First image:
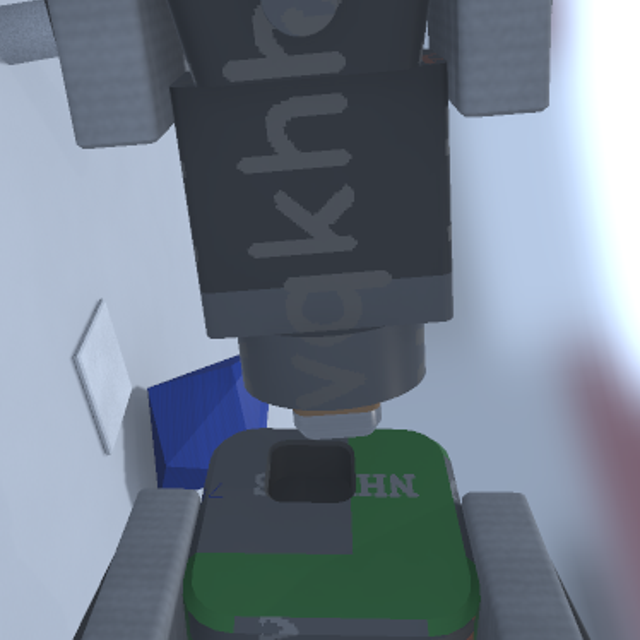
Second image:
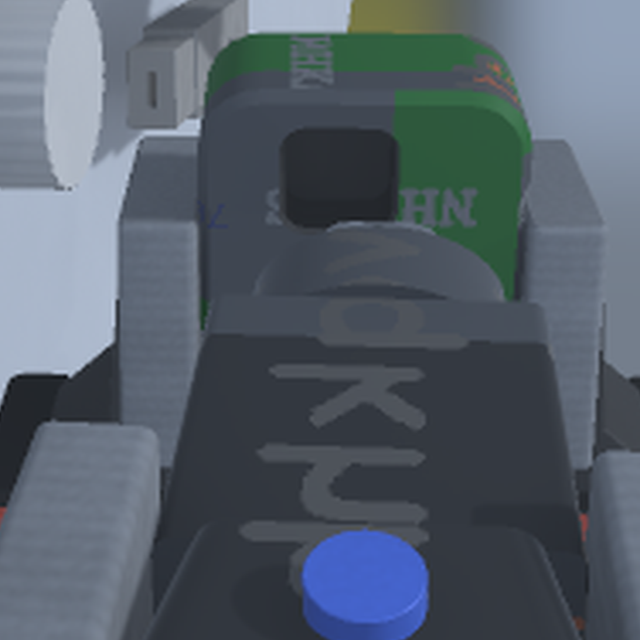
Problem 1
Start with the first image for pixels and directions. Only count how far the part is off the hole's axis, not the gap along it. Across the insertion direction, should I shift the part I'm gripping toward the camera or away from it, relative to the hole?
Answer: I should shift it away from the camera.

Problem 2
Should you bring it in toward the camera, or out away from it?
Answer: Out away from it

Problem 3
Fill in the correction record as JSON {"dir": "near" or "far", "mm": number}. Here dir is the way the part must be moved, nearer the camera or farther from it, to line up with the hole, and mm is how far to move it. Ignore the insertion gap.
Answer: {"dir": "far", "mm": 2.8}

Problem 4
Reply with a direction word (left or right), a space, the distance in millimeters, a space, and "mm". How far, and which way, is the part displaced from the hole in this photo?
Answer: right 3.9 mm

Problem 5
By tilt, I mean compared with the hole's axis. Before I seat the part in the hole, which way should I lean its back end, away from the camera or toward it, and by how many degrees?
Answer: Toward the camera, by 2 degrees.

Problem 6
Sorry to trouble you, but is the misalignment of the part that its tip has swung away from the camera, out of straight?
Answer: No

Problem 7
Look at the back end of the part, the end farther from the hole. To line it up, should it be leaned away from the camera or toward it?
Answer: Toward it

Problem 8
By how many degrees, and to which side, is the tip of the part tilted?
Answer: 4° to the right
